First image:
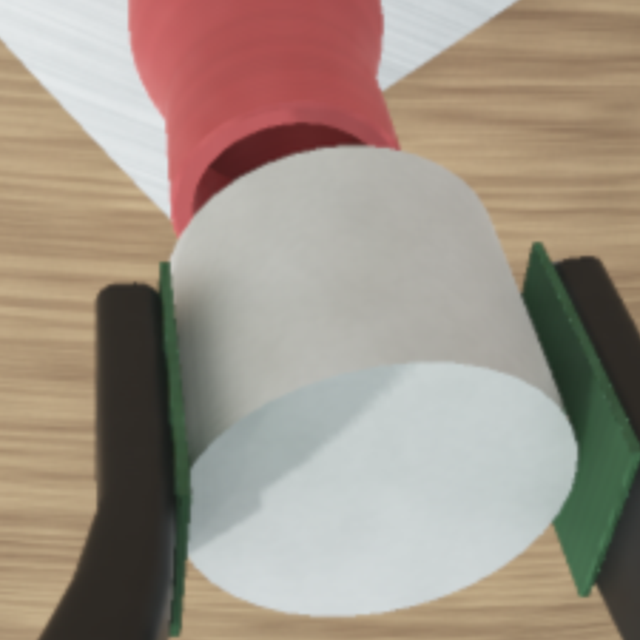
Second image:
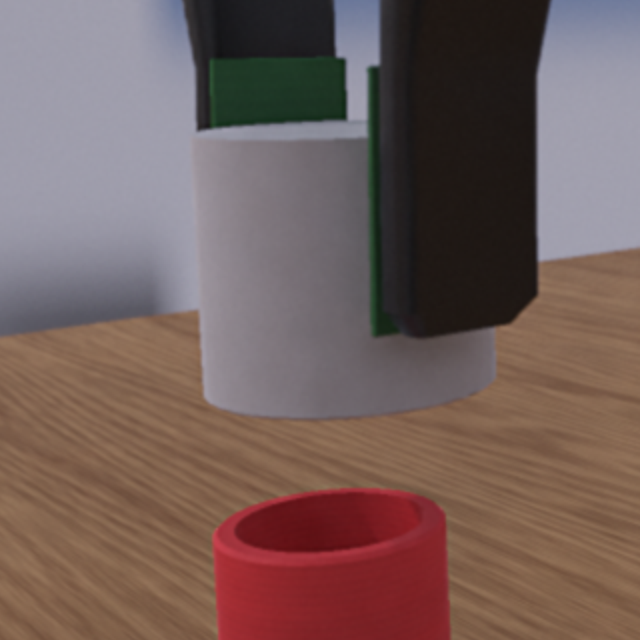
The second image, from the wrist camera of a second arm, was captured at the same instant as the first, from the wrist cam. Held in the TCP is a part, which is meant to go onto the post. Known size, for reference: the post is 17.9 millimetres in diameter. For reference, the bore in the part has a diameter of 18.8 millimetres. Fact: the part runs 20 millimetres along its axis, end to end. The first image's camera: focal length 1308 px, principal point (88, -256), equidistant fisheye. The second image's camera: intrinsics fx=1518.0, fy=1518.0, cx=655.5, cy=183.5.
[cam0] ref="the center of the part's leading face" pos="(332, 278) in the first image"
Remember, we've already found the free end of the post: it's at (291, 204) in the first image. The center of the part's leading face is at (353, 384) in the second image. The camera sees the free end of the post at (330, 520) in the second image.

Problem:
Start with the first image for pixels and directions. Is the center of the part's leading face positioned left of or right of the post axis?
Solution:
Right
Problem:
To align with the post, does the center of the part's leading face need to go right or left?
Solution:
Left
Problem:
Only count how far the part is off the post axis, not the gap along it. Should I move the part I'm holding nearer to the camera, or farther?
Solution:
I should move it farther.
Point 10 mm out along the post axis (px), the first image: (308, 290)
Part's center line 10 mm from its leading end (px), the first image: (354, 381)
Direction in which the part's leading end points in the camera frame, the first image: [0.02, -0.29, 0.96]
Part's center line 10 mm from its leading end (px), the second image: (347, 257)
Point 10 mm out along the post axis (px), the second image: (324, 396)
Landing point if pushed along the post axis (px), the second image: (359, 519)
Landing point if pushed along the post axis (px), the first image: (312, 185)
